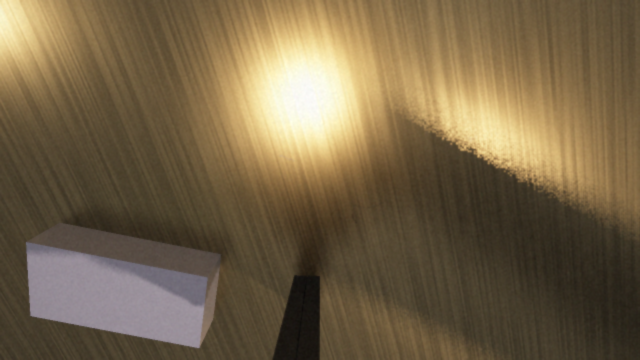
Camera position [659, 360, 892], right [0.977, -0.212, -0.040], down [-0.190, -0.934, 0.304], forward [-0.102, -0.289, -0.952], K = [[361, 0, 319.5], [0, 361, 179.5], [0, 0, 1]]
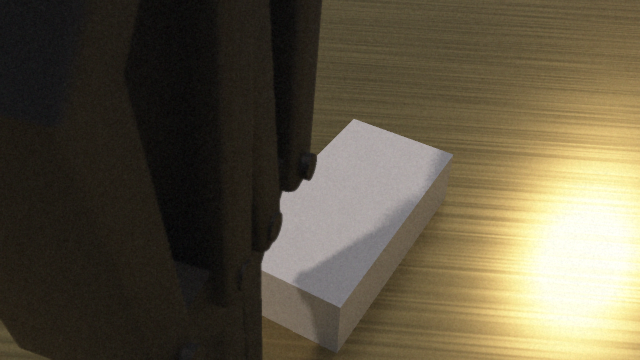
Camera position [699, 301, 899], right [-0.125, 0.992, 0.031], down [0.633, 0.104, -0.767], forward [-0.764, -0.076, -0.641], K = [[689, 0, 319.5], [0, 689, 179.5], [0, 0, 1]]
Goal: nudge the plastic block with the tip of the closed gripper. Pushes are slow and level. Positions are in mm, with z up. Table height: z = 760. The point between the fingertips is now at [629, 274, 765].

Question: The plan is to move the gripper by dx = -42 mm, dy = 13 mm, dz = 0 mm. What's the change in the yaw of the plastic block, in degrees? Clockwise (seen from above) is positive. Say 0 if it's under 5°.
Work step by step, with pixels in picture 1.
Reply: The push goes from [307, 295] to [201, 285].
In picture 1, it goes mostly left.
The center of mass is at [128, 284]. Projected to the push's height, it's at [133, 279].
The push's line passes through the center of mass.
Pushing left, through the center of mass, slides it with almost no turn.
Answer: 0
